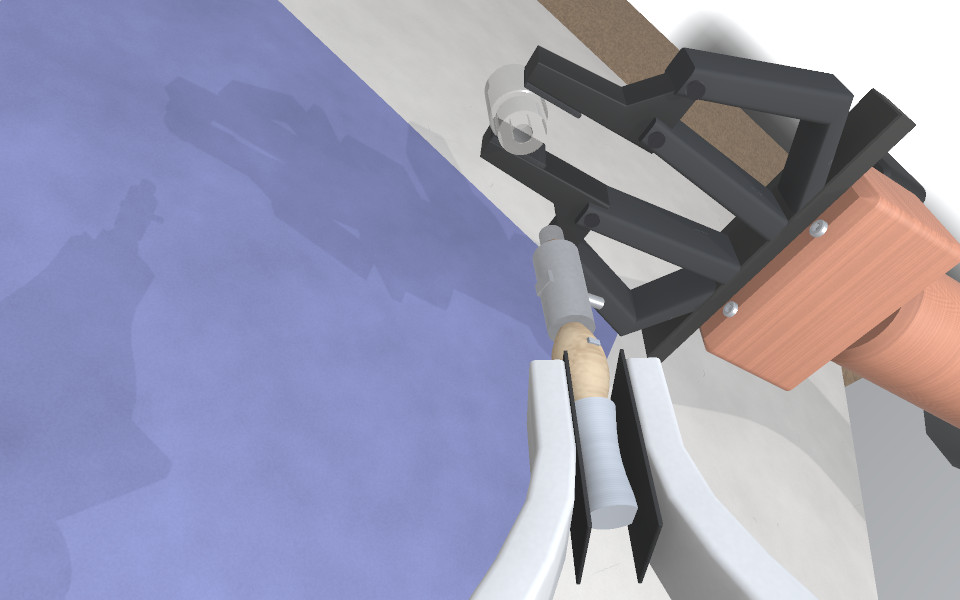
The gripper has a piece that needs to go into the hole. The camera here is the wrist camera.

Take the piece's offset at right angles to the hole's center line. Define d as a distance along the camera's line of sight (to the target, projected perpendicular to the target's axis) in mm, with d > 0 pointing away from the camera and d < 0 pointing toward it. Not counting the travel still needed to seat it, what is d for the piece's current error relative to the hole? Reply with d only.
1
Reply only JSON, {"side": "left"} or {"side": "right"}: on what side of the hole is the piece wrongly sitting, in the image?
{"side": "right"}
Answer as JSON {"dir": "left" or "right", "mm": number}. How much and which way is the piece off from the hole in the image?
{"dir": "right", "mm": 1}
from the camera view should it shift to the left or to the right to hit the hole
to the left
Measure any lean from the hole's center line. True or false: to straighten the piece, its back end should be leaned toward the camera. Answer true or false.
true
